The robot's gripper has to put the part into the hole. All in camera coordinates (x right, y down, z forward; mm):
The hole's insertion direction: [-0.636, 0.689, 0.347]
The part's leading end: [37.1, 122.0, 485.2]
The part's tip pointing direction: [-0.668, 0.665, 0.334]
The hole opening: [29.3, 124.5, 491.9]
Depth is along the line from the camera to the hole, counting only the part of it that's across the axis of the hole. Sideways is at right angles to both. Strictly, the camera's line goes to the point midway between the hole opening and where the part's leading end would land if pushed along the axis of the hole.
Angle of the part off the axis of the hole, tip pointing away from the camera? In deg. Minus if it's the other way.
-1

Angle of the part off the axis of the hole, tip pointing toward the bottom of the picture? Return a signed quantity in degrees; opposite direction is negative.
-2

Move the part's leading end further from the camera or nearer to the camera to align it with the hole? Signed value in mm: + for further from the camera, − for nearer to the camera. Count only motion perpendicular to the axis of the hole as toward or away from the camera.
3

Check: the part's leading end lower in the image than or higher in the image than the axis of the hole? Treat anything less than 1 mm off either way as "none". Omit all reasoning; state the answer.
Lower
